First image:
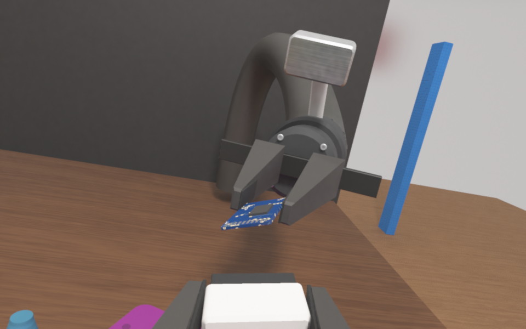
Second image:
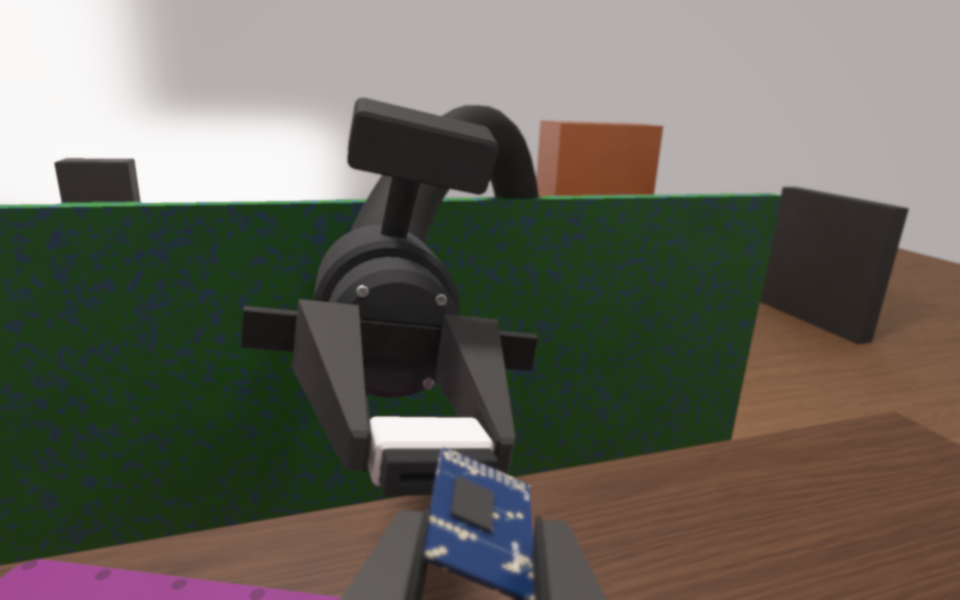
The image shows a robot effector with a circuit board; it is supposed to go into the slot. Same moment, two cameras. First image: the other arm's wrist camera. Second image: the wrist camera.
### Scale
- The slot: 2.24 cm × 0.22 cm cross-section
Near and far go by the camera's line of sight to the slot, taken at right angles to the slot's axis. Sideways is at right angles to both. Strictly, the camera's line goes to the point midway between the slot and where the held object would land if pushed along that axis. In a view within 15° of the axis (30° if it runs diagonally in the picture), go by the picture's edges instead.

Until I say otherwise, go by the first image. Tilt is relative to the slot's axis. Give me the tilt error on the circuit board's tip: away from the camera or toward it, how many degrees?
Toward the camera, 8.5°
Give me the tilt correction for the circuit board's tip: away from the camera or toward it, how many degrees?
Away from the camera, 8.5°
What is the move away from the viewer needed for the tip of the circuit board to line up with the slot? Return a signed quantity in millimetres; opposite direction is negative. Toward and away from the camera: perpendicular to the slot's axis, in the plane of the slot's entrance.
13.9
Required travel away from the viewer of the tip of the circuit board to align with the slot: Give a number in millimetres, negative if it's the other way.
13.9
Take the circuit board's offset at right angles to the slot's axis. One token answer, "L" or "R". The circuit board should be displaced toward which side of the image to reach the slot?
R
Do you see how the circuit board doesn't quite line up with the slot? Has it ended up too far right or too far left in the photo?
It's ended up too far left.
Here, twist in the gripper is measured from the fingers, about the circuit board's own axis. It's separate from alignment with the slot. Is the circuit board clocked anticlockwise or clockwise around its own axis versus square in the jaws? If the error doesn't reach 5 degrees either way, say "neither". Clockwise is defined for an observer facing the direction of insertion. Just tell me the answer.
Clockwise
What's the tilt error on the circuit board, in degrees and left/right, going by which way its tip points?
19.4° left
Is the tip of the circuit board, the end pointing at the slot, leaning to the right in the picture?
No
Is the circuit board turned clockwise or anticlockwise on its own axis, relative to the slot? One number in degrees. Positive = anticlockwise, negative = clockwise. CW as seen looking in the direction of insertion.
-16.1
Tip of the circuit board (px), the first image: x=244, y=225
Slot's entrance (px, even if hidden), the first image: x=252, y=283
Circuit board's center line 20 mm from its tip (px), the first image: x=258, y=210
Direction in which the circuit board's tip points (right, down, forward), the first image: [-0.26, 0.19, -0.95]
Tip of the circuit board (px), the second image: x=485, y=468
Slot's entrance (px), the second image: x=443, y=478
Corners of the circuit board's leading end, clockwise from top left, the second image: x=443, y=445, x=529, y=484, x=526, y=490, x=440, y=451
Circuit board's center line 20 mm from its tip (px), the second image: x=482, y=526
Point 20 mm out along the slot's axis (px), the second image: x=466, y=523
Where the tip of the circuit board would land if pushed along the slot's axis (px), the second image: x=460, y=430
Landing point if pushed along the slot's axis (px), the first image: x=246, y=251
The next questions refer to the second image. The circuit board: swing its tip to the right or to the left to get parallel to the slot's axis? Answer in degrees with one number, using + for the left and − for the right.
20.0
